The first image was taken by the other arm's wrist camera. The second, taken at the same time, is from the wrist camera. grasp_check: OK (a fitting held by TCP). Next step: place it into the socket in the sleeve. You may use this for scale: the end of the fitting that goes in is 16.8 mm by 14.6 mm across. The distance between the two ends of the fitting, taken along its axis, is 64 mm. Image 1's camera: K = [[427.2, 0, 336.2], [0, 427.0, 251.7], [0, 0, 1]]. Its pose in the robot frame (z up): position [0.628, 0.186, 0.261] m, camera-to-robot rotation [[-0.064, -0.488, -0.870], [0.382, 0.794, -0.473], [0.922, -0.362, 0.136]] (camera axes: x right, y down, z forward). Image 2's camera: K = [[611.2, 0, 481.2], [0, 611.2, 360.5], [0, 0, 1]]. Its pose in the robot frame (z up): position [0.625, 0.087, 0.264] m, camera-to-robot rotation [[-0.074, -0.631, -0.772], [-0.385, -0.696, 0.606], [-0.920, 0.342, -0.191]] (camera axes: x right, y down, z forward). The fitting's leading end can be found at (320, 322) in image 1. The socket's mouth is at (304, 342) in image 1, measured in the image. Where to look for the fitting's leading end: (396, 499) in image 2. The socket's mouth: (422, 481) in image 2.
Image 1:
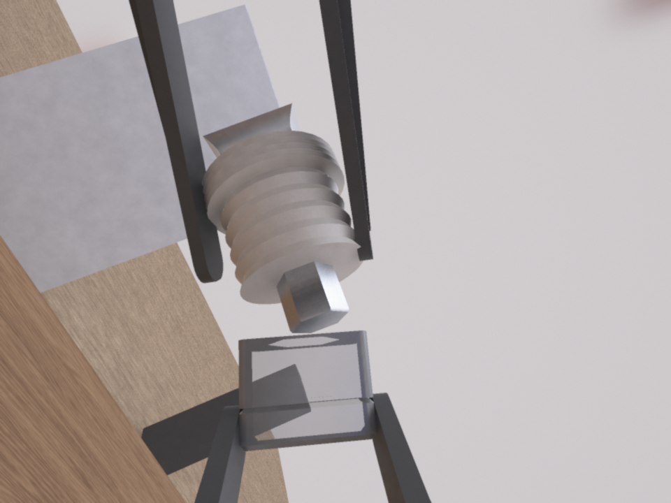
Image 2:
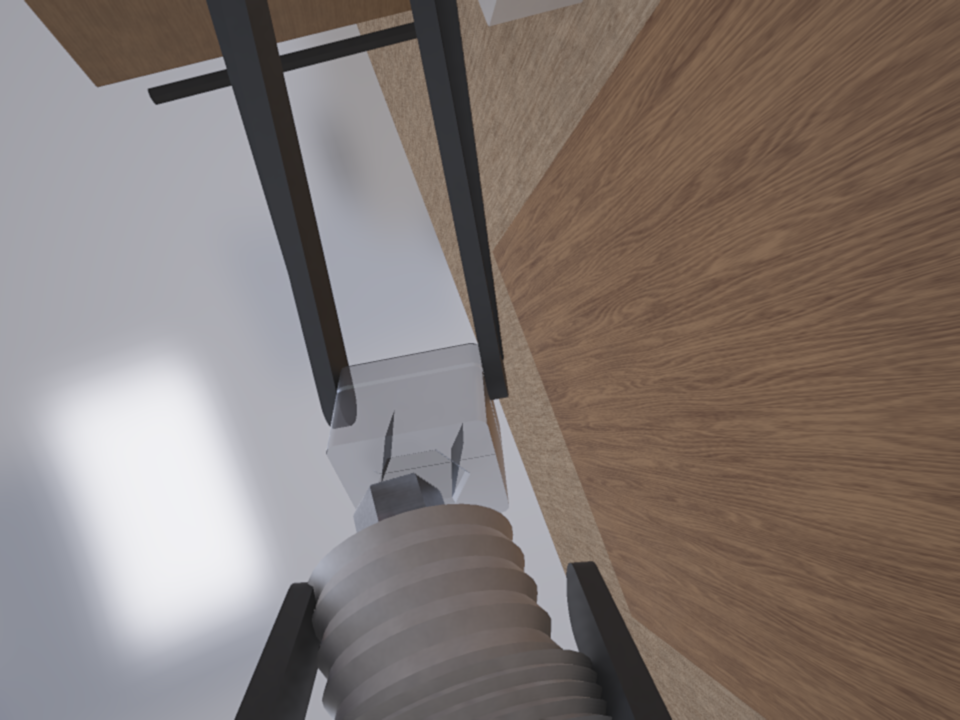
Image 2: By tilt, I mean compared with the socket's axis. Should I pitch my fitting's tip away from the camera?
Yes.
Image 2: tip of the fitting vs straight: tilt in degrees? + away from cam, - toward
-3°
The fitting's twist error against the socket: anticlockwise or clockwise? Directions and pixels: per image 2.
The twist error is clockwise.
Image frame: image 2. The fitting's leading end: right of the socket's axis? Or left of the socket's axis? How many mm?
4.9 mm left
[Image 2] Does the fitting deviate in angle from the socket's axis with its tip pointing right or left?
Left
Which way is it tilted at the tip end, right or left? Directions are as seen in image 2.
left
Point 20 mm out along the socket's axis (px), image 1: (299, 270)
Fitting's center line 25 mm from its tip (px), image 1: (293, 243)
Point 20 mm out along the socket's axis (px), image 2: (420, 573)
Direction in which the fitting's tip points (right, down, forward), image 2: [-0.32, -0.66, 0.68]
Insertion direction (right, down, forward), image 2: [-0.06, -0.64, 0.77]
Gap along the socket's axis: 4.7 mm
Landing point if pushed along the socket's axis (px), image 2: (397, 480)
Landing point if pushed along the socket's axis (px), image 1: (321, 340)
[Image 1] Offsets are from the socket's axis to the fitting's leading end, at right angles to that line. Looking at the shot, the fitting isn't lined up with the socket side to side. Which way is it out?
Right
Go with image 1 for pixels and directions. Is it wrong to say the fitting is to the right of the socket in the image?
No
